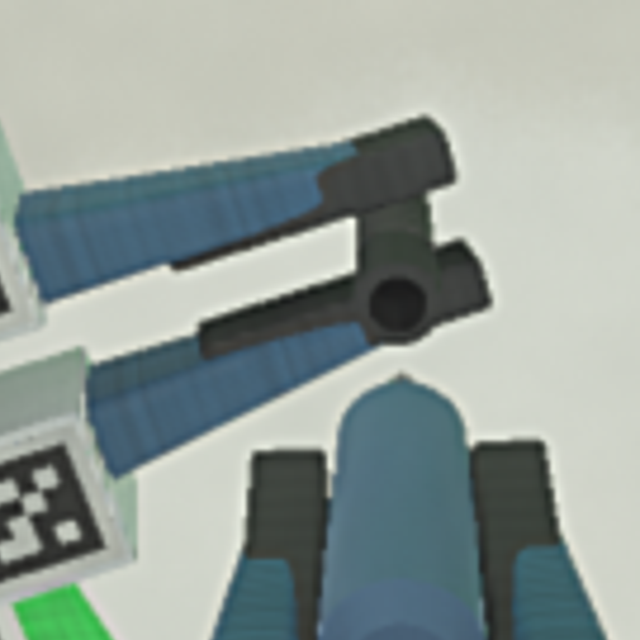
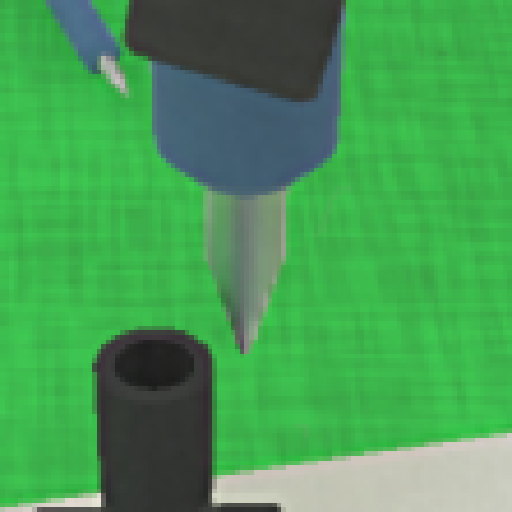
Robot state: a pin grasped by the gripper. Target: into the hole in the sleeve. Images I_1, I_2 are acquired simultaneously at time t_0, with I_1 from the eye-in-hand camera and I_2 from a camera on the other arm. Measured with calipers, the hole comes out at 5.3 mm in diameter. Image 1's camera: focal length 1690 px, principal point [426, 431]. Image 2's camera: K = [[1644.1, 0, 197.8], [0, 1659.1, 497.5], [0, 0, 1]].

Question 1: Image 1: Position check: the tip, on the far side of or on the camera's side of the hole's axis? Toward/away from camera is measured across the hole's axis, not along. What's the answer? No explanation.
Far side

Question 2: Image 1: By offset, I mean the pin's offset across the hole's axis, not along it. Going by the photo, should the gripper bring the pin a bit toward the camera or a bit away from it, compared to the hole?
A bit toward the camera, 5.9 mm.

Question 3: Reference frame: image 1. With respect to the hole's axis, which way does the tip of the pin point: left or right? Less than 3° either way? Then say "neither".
neither
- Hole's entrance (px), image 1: [397, 305]
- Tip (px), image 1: [402, 374]
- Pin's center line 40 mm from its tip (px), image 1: [401, 581]
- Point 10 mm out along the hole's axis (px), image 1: [399, 343]
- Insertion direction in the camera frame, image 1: [-0.03, -0.39, 0.92]
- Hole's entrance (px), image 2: [154, 364]
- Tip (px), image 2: [244, 350]
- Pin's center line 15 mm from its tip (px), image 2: [246, 142]
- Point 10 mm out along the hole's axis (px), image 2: [151, 232]
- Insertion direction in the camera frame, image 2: [0.00, 0.74, 0.67]
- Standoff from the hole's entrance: 2.0 mm
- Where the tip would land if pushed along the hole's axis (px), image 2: [244, 374]
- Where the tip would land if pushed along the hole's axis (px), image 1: [401, 367]
